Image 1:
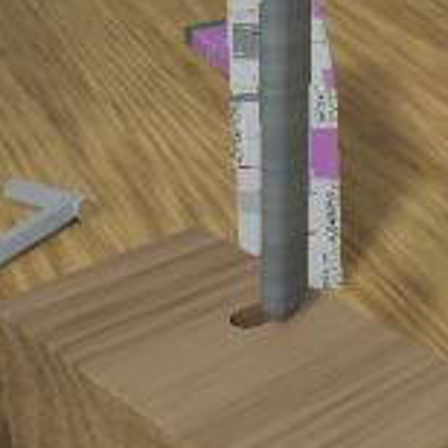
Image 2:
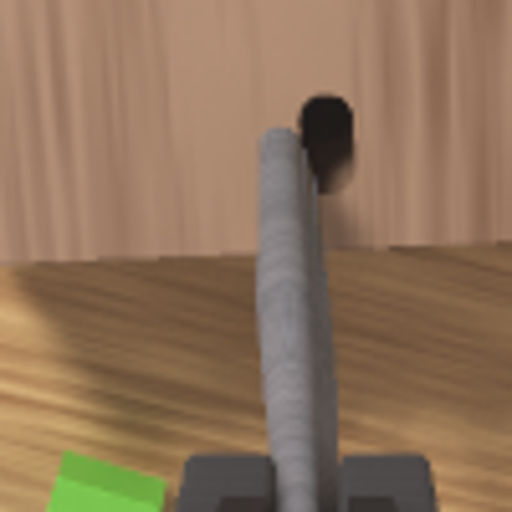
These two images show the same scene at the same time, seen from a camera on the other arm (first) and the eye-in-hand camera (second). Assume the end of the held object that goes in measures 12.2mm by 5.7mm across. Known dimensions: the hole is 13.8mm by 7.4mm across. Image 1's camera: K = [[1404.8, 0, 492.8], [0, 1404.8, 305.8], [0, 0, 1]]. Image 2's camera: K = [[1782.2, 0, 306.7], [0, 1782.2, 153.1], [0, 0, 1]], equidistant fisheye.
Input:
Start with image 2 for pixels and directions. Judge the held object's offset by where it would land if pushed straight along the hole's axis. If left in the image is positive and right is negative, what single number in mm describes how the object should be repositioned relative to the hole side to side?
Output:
-5.2 mm
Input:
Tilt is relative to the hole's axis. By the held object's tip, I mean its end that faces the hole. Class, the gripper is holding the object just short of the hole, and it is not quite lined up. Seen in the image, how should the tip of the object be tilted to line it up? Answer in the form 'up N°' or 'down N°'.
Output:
down 4°
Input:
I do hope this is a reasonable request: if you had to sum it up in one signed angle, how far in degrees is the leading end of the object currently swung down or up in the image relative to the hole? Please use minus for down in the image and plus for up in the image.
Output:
+4°
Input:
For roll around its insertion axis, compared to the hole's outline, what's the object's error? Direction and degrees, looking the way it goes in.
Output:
Counterclockwise 16°
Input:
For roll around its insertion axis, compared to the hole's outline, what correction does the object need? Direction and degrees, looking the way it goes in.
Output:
Clockwise 16°
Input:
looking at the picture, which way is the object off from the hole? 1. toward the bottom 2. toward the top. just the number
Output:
1
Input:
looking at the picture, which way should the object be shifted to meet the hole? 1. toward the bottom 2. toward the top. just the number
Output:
2
